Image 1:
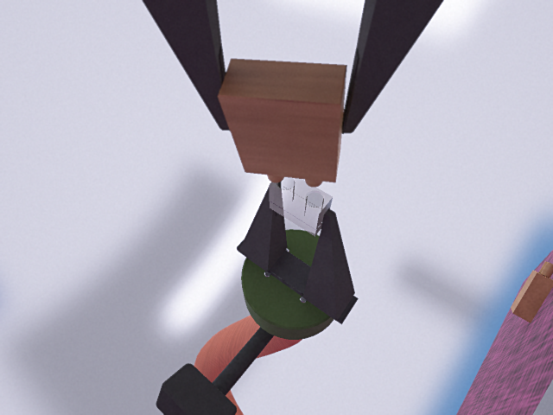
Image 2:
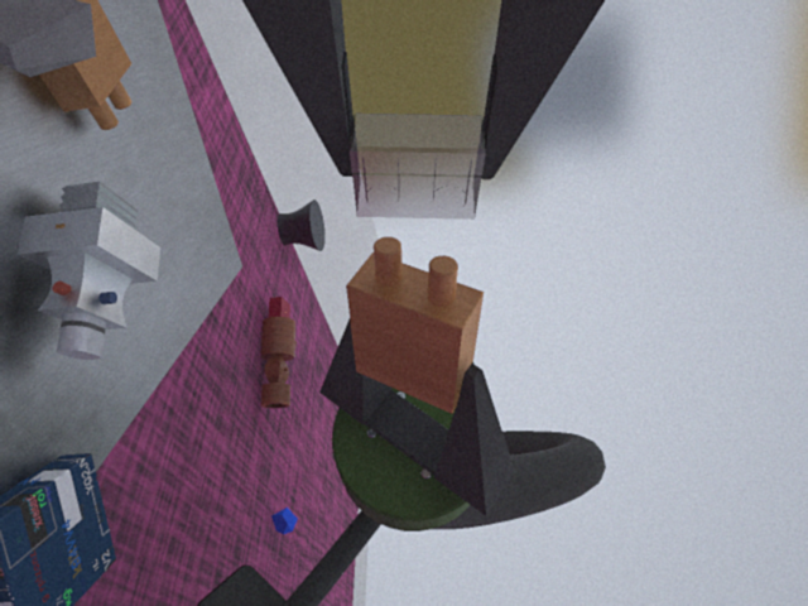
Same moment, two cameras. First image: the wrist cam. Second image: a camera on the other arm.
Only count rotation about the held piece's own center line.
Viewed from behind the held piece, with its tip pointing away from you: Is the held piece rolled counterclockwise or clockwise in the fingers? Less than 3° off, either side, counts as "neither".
Clockwise
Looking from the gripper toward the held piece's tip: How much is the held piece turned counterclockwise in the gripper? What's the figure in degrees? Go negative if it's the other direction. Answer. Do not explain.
-9.1
